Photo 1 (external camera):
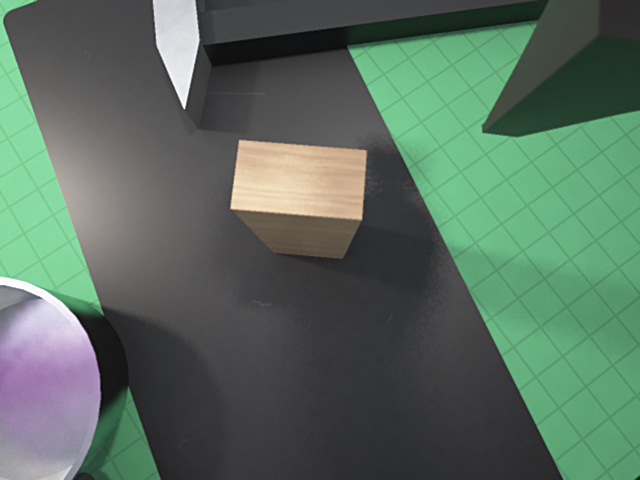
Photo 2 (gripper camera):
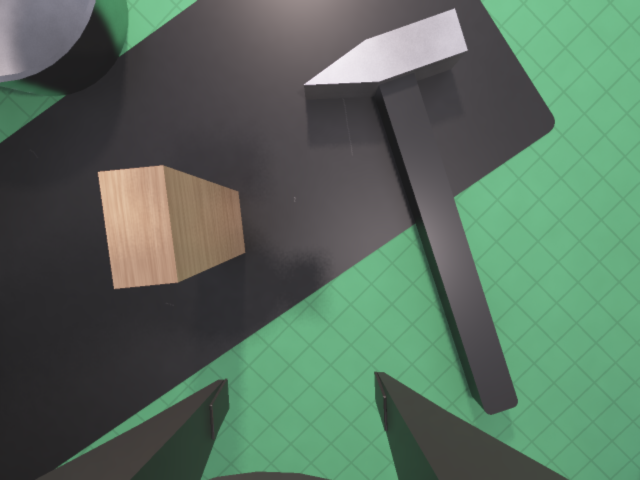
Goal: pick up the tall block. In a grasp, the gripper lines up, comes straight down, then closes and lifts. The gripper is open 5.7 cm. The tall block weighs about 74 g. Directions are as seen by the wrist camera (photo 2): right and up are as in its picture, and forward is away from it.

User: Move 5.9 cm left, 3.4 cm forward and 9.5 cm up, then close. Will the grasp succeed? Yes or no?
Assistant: Yes

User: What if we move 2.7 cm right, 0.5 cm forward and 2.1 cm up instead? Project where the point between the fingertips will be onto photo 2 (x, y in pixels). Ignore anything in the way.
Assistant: [367, 333]

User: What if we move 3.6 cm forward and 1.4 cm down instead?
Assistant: [305, 386]

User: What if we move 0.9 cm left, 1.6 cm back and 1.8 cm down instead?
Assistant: [273, 462]

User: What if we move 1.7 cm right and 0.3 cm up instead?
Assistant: [345, 381]

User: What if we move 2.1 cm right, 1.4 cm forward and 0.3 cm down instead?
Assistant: [352, 383]

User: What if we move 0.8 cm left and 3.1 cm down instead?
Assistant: [280, 469]

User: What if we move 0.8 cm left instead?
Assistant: [280, 389]

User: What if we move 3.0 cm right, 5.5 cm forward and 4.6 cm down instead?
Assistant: [360, 428]
